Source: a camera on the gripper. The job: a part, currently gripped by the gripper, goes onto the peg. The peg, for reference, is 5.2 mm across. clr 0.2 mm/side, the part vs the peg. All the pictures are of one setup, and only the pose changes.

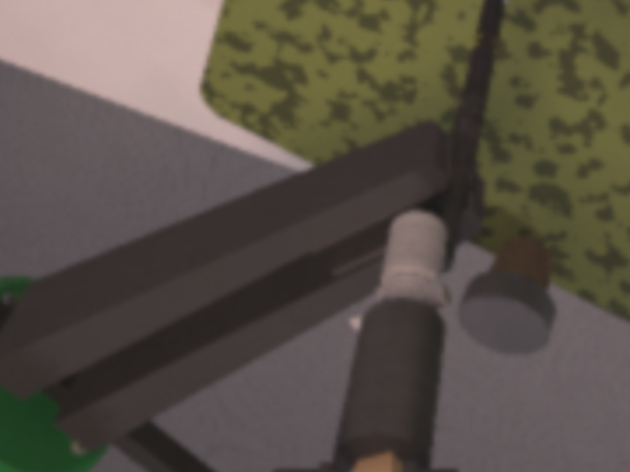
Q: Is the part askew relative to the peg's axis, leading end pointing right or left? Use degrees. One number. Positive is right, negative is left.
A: -3
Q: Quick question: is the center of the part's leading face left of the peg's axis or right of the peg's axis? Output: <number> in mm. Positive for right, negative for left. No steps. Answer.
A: -5.3
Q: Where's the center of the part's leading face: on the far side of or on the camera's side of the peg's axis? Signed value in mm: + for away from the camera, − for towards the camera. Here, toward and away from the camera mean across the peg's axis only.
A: -8.7

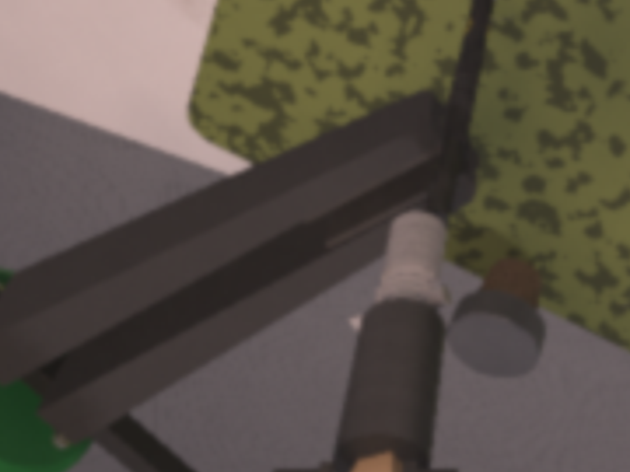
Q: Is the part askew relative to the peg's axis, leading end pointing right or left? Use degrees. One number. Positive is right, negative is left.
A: -3
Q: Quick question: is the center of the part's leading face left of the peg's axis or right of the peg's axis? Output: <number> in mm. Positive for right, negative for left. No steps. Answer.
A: -2.6
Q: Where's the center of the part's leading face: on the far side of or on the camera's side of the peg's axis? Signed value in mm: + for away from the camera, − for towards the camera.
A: -1.3

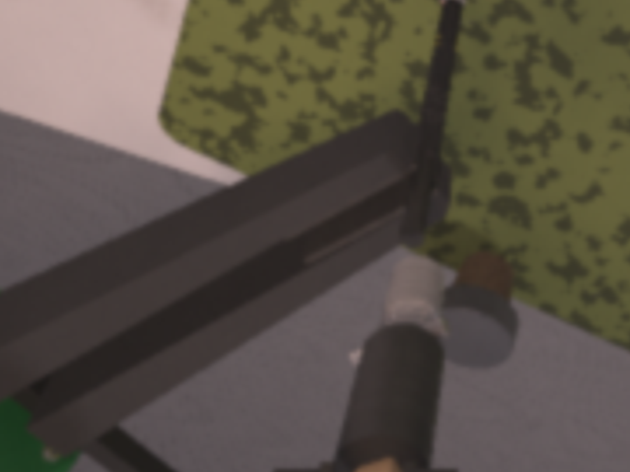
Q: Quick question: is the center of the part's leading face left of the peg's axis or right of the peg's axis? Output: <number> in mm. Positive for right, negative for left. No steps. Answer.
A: +2.6
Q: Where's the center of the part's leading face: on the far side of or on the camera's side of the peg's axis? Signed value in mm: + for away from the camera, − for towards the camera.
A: -0.6

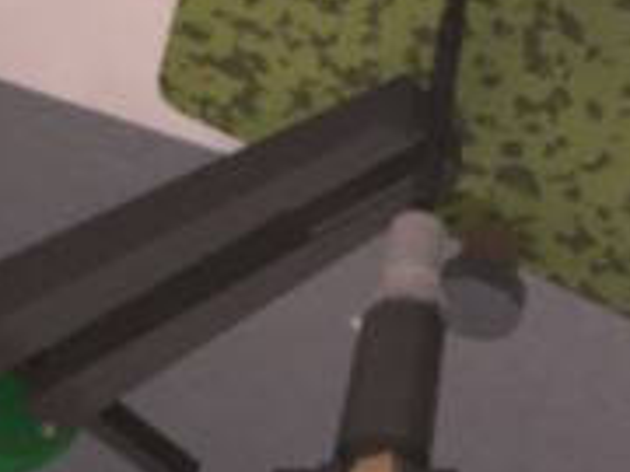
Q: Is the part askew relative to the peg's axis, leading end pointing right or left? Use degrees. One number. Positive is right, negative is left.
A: 0
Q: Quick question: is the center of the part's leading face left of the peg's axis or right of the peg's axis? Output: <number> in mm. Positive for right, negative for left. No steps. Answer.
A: 0.0
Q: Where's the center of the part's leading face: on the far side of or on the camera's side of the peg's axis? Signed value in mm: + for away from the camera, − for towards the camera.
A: 0.0

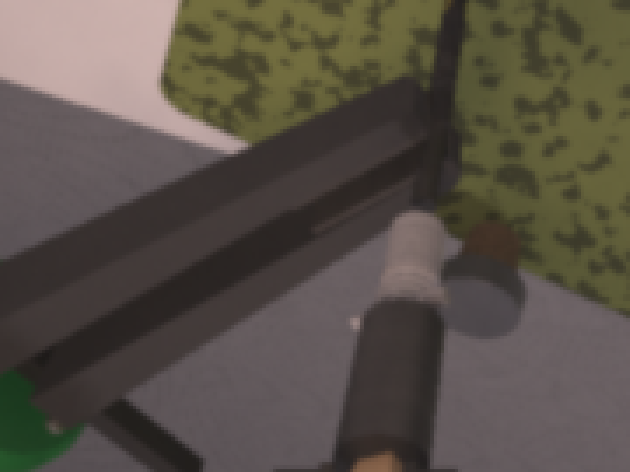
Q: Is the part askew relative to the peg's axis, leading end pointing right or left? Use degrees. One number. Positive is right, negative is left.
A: 0
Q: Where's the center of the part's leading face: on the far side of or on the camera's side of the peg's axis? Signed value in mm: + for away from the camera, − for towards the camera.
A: -2.1

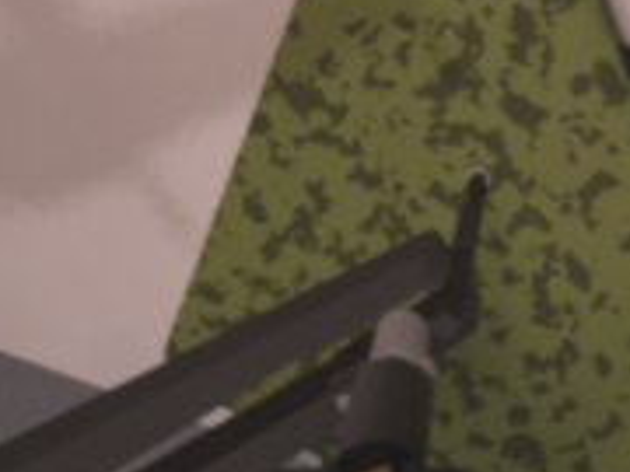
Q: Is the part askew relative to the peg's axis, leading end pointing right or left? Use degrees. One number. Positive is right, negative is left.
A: -3
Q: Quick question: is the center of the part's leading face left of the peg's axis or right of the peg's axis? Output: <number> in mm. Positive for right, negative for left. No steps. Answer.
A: -7.8

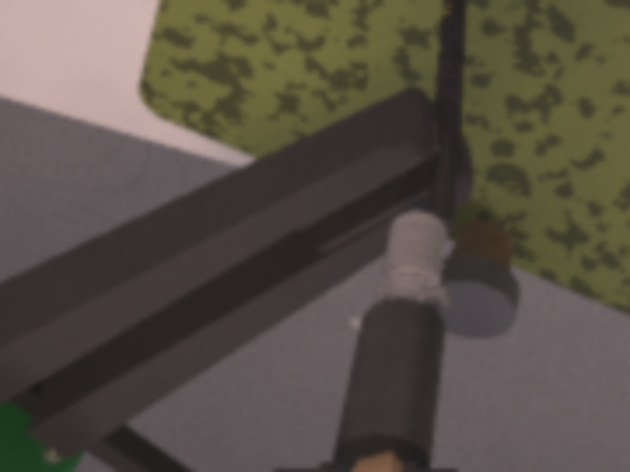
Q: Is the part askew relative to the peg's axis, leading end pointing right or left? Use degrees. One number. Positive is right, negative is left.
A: +3
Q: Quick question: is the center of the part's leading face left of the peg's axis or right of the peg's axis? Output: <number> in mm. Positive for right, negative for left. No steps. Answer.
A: -3.9
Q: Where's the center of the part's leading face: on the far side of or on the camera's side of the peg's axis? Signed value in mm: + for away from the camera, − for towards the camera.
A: -0.9

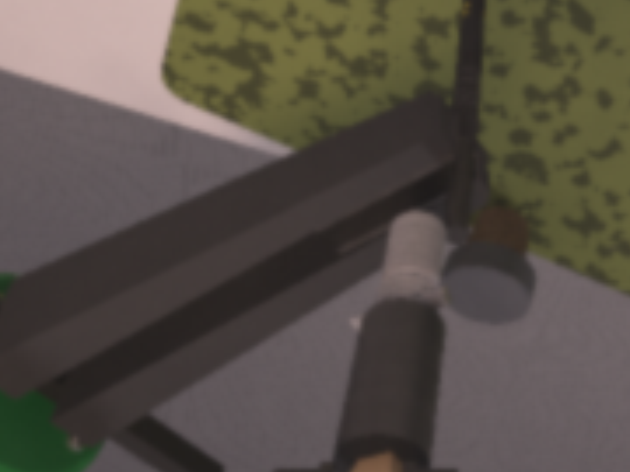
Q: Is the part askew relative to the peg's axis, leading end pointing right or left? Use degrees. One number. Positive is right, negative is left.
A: +1
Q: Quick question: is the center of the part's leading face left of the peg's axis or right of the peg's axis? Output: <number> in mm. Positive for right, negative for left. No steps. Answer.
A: -7.0
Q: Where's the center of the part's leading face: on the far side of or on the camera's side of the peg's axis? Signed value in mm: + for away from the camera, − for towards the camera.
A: -2.9
